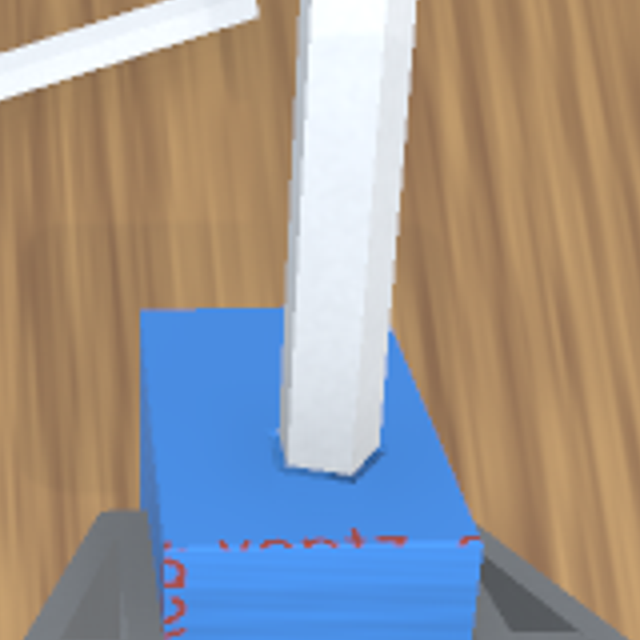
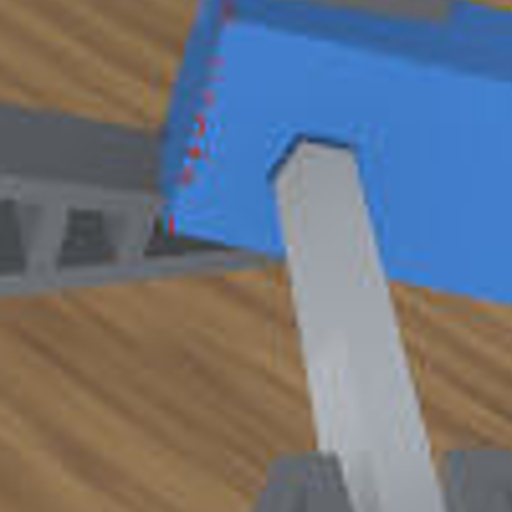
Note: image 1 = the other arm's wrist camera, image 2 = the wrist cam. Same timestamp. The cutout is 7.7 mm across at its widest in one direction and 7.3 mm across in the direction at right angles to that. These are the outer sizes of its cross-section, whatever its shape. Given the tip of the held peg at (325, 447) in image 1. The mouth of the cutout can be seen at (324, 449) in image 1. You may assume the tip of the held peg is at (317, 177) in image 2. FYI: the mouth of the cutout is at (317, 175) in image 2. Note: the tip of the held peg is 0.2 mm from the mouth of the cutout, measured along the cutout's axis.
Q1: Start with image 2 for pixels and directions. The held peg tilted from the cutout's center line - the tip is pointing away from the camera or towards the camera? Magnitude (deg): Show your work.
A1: If it were straight, the held peg would be seen about 27° from end-on
It's seen about 27° from end-on
Its back end leans 27 - 27 = 0°
Answer: 0°
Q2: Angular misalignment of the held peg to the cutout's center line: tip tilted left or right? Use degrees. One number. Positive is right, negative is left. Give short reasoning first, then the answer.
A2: Tip at (317, 177)
30 mm back along its center line: (357, 364)
If it were straight, that would be at (357, 363)
The difference has a component of 0.3 px right
At about 14.16 px/mm, that's 0.3 / 14.16 = 0.0 mm
Its back end leans asin(0.0 / 30) = 0° that way
Answer: 0
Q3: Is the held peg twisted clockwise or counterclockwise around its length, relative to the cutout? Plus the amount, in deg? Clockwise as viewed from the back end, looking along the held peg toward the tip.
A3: 0°
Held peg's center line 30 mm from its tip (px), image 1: (353, 26)
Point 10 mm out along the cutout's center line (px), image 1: (332, 322)
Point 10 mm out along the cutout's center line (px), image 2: (329, 230)
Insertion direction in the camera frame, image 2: [0.00, -0.47, 0.88]
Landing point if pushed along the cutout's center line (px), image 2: (316, 176)
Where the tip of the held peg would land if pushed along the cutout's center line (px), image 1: (325, 449)
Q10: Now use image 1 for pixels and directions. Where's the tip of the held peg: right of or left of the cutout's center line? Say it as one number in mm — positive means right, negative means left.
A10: 0.1
